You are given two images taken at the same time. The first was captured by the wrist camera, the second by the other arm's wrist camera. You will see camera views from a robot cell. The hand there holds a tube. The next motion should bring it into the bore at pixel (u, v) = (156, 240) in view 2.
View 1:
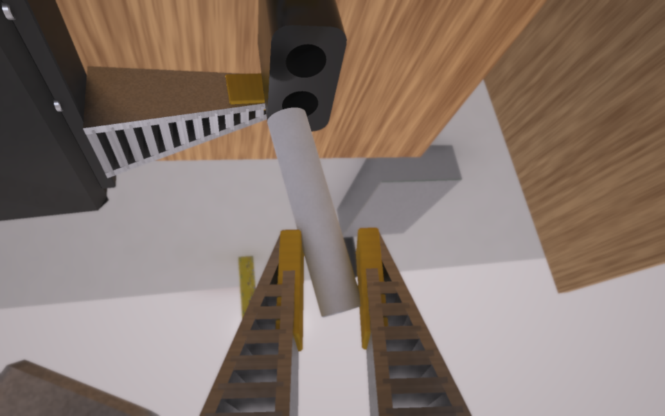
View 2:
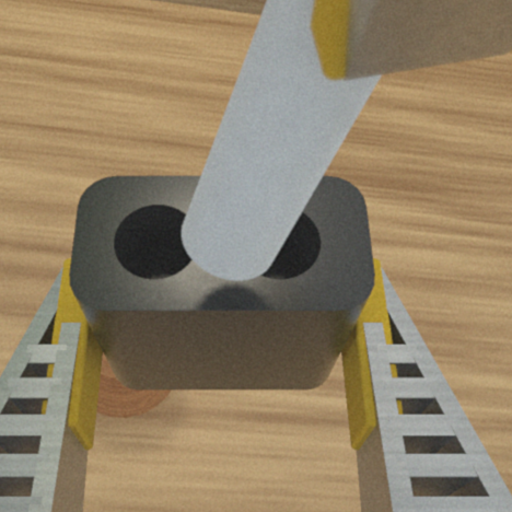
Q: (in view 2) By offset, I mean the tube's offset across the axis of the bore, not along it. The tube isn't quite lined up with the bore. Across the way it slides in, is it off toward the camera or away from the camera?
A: toward
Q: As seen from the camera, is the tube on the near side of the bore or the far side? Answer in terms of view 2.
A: near
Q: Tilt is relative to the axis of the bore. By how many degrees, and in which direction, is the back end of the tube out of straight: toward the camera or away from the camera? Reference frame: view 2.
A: 8.5°, away from the camera
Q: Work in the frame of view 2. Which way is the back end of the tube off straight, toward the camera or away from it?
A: Away from the camera, by 8.5°.
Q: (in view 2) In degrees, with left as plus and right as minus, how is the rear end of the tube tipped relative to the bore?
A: -16.9°
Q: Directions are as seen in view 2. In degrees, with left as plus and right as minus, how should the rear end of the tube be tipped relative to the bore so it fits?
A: +16.9°
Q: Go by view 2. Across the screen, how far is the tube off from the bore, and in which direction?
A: 10.0 mm to the right
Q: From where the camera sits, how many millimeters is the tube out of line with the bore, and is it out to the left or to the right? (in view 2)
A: 10.0 mm, to the right
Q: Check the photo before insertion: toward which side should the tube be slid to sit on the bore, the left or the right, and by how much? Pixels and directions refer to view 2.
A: The left, 10.0 mm
